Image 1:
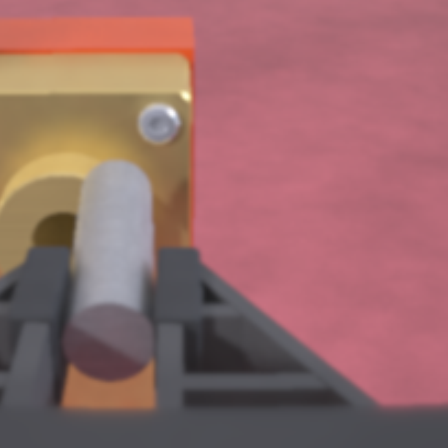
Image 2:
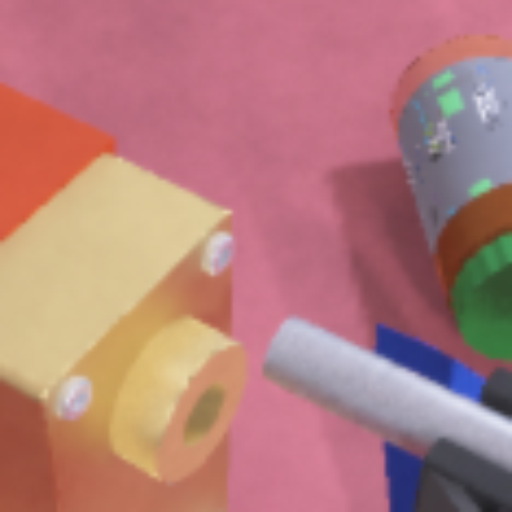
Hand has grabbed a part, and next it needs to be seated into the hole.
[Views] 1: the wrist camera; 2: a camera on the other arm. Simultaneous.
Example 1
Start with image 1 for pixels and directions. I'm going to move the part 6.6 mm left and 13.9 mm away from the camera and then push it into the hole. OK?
Yes. It's already straight, so go ahead.

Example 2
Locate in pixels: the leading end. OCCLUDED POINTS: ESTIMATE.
[116, 192]

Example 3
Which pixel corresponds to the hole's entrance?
[65, 243]

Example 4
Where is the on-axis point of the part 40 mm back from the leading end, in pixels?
[110, 322]

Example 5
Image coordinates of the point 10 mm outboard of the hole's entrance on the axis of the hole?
[59, 271]

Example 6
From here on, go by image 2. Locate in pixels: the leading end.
[281, 348]

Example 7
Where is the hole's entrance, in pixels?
[204, 414]

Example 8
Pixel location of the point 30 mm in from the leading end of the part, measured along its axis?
[457, 434]

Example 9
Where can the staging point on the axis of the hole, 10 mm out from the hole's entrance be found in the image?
[256, 443]

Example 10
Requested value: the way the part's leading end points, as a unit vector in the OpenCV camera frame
[-0.82, -0.45, 0.34]

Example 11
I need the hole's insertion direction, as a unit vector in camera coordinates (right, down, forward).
[-0.81, -0.47, 0.36]

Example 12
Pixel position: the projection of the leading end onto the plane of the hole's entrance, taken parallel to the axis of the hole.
[238, 326]

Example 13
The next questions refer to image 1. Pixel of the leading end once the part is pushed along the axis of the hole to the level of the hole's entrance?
[118, 173]

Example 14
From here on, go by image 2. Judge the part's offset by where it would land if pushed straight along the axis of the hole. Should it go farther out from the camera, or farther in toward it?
Farther out from the camera, 4.9 mm.
